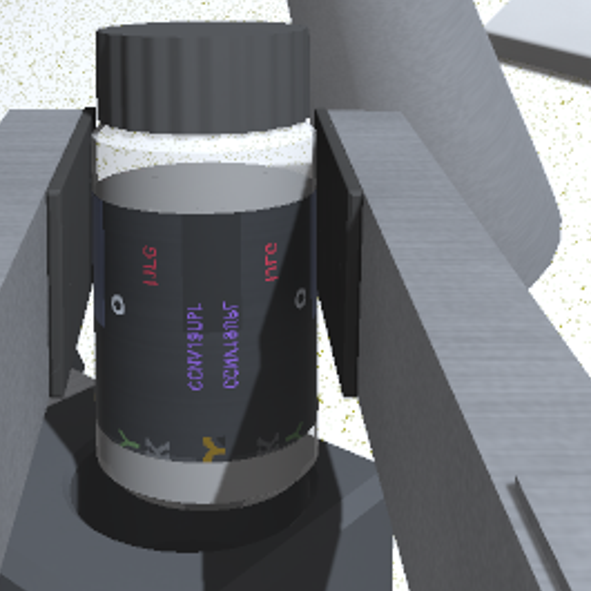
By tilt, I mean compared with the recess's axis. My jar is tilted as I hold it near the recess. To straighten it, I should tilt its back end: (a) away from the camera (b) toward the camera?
b

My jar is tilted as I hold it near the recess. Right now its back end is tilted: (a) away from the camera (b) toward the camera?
a

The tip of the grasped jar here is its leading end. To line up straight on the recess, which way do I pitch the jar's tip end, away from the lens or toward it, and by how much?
Away from the lens, 2°

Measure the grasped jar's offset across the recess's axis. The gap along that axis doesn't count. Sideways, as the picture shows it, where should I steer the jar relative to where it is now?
Further left

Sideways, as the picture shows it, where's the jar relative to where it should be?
Too far right

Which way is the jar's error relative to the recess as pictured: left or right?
Right

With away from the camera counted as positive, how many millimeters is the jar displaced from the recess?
1.3 mm

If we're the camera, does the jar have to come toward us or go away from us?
toward us

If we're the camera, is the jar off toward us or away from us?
away from us
